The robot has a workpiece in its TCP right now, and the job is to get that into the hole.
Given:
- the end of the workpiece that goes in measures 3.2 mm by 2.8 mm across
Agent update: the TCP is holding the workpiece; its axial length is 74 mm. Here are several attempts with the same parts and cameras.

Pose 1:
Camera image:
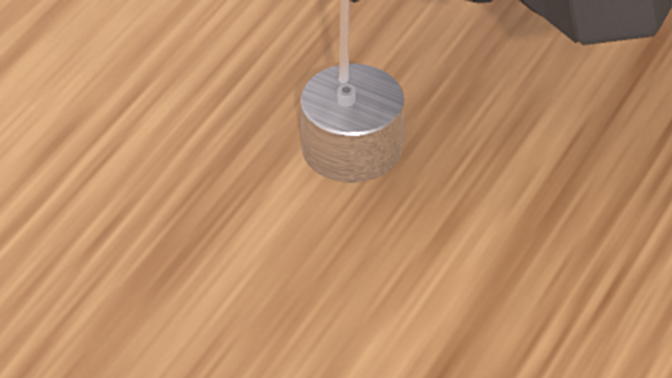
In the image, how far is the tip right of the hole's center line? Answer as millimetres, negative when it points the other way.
-0.9

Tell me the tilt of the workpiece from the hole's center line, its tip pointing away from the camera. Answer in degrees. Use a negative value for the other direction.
0.7

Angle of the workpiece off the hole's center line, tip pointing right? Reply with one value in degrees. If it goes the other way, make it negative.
-0.9
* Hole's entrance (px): [346, 89]
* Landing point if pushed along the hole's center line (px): [343, 87]
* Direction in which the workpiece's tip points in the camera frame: [0.01, 0.59, 0.81]

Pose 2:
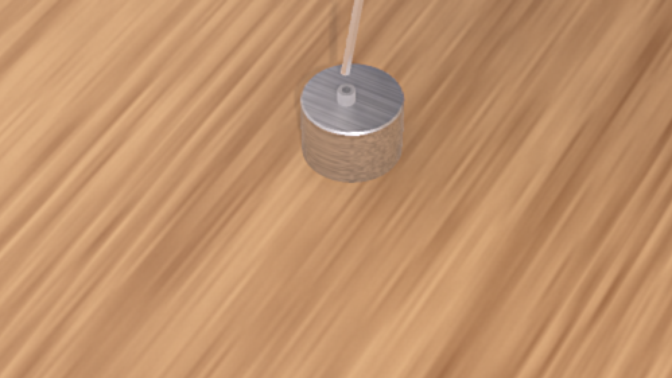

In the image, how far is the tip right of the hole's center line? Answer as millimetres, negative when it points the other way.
-0.5

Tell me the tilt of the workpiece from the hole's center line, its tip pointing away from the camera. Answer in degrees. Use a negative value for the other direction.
-5.5

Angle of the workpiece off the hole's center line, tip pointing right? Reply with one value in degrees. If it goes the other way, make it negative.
-8.8
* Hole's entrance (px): [346, 89]
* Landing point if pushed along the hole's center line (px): [345, 84]
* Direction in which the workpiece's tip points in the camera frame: [-0.13, 0.66, 0.74]

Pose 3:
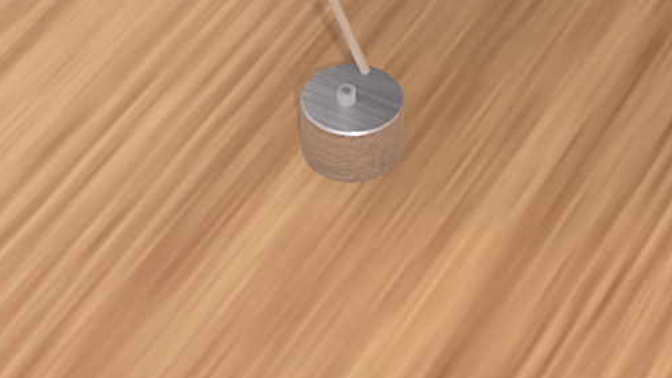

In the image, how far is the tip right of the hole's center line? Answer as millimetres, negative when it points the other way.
6.6

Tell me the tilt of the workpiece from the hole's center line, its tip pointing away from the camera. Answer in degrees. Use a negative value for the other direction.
-15.7

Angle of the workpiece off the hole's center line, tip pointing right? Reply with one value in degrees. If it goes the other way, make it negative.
23.2
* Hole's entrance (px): [346, 89]
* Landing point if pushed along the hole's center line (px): [366, 76]
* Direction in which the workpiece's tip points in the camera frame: [0.41, 0.73, 0.54]

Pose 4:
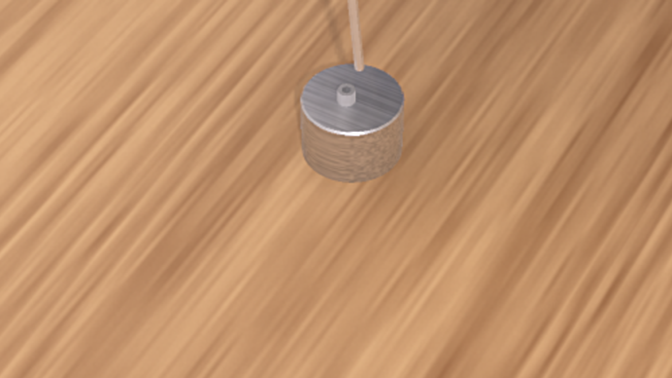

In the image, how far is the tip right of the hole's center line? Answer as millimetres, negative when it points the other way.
4.3

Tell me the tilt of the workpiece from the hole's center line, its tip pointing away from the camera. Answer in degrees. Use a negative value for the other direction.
0.3

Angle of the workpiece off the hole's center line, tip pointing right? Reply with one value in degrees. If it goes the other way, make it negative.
5.0
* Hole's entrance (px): [346, 89]
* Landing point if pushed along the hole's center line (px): [359, 94]
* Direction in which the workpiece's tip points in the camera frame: [0.12, 0.59, 0.80]

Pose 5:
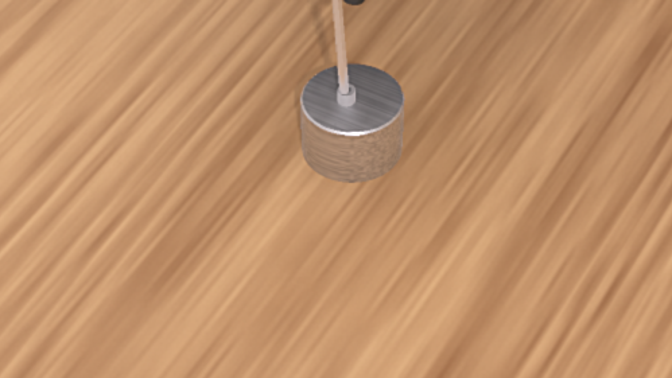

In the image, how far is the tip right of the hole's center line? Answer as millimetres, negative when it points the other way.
-0.7

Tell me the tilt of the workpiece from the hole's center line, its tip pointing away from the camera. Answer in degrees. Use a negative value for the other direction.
-2.0

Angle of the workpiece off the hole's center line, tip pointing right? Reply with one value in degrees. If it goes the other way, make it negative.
3.9
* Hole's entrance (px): [346, 89]
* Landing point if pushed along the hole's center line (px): [344, 92]
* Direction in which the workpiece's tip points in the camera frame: [0.09, 0.63, 0.77]

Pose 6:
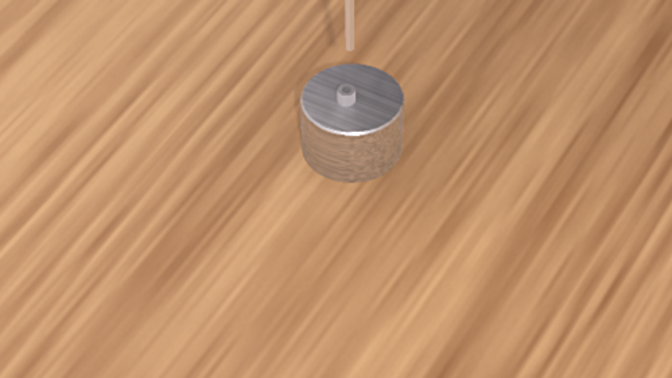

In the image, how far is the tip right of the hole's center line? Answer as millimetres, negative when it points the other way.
1.1

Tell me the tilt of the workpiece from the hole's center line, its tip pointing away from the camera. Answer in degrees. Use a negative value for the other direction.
-5.8

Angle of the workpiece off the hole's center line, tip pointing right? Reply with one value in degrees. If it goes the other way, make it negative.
0.8
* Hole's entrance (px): [346, 89]
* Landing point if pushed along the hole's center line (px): [349, 91]
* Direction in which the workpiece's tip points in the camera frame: [0.04, 0.68, 0.73]
